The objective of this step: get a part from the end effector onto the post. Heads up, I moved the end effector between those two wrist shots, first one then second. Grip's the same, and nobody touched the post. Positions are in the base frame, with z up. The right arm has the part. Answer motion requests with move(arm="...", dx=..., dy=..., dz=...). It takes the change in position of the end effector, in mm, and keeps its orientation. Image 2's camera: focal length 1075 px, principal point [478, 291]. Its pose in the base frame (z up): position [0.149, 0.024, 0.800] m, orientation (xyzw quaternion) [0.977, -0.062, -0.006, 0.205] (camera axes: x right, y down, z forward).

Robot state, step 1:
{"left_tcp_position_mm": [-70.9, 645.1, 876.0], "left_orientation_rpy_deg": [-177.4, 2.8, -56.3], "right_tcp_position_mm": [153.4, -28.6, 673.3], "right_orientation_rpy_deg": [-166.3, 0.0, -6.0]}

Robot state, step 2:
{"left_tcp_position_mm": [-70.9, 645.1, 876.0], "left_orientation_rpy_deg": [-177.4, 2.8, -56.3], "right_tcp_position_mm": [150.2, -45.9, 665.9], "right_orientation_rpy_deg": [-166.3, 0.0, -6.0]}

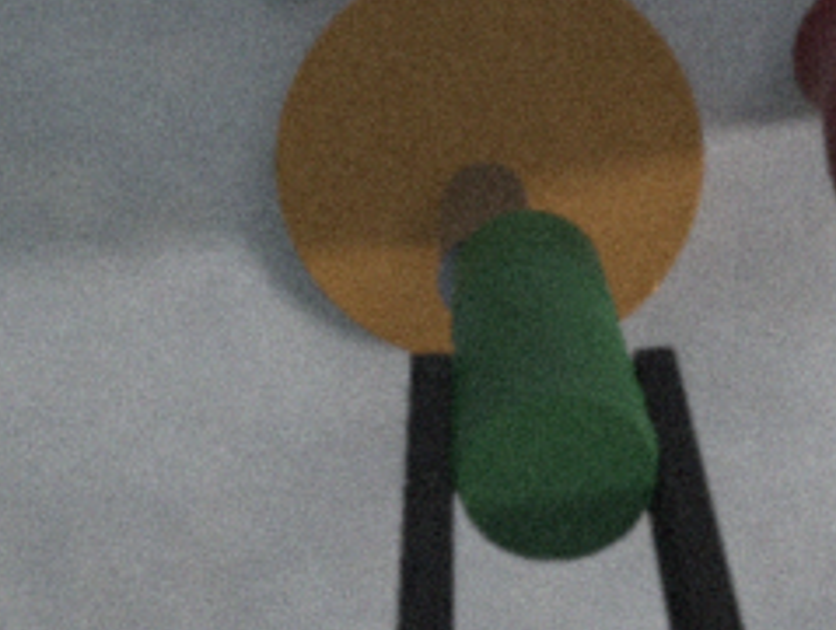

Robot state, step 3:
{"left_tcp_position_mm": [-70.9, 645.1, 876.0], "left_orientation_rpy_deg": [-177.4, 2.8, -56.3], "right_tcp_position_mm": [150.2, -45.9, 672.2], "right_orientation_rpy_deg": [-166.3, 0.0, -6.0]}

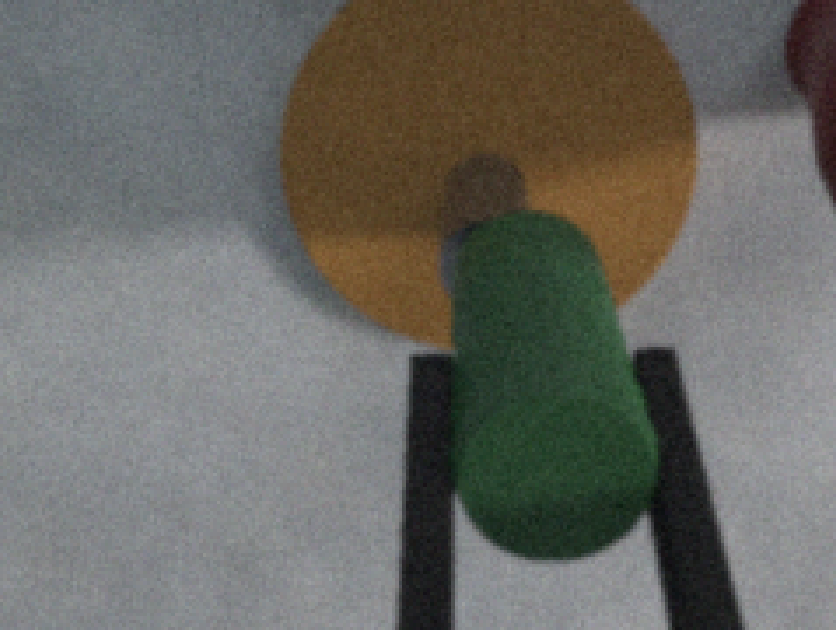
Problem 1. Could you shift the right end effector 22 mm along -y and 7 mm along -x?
move(arm="right", dx=-7.0, dy=-22.0, dz=0.0)

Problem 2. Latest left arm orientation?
[-177.4, 2.8, -56.3]
